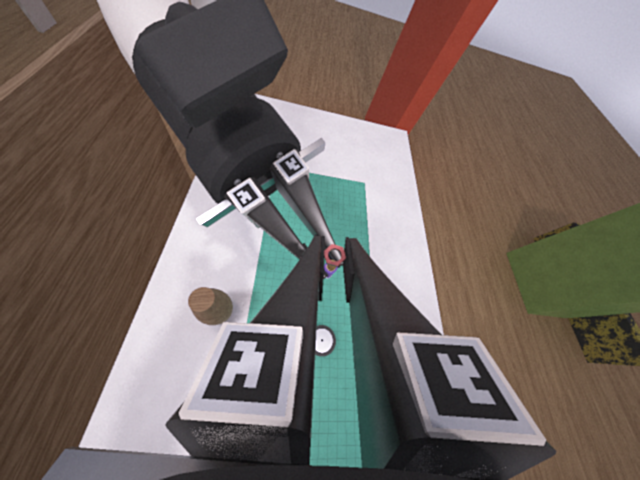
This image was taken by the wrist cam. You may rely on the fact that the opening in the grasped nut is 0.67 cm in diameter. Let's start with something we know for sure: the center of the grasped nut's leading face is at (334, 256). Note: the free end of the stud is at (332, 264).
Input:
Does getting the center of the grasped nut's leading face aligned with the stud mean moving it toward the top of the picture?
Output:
No
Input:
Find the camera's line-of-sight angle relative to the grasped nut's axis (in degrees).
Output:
9.5°
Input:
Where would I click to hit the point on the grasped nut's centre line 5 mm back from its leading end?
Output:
(334, 254)
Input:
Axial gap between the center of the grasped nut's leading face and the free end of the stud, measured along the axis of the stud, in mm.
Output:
Unclear from nearly end-on: probably 10 to 24 mm. A side view would settle it.
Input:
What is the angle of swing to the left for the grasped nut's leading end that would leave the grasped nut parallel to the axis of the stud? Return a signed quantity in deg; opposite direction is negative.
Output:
0.0
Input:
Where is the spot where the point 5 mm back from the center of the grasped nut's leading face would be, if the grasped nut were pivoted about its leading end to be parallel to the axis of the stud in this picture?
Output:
(334, 254)
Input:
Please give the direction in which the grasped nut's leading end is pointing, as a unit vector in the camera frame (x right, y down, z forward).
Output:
[0.01, 0.23, 0.97]
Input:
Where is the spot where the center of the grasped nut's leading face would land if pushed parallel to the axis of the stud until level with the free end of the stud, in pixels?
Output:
(331, 261)
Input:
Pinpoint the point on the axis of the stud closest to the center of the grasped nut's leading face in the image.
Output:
(334, 260)
